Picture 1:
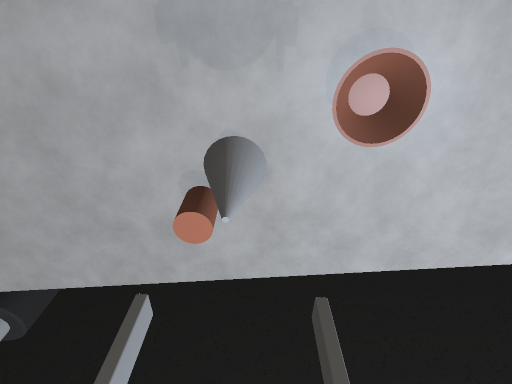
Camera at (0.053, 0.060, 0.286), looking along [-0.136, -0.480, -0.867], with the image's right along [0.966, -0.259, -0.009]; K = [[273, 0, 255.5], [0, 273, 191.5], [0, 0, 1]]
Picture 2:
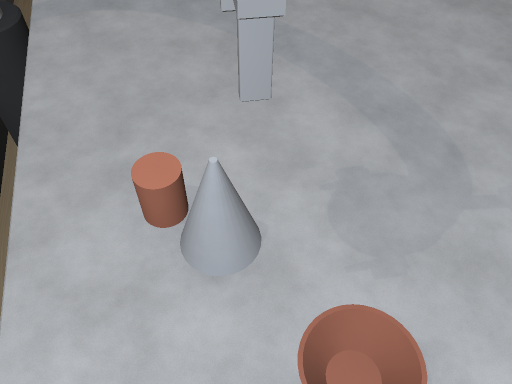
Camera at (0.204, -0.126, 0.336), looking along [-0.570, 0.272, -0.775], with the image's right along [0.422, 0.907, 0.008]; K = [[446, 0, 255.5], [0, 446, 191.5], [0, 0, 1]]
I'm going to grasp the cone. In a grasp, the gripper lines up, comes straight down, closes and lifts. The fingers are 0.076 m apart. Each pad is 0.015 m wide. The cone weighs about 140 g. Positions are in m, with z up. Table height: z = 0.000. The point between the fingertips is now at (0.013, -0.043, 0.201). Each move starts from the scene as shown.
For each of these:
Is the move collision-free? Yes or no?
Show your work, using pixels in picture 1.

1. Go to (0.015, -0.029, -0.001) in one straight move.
Path of the gripper's tip: (232, 304) to (245, 136)
Height above the table: 0.201 m to -0.001 m
After 0.173 m, the body of the gripper hits the cone at (226, 222).
Answer: No

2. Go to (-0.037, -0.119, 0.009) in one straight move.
Path of the gripper's tip: (232, 304) to (225, 218)
Height above the table: 0.201 m to 0.009 m
After 0.161 m, a finger hits the cylinder at (186, 231).
Answer: No
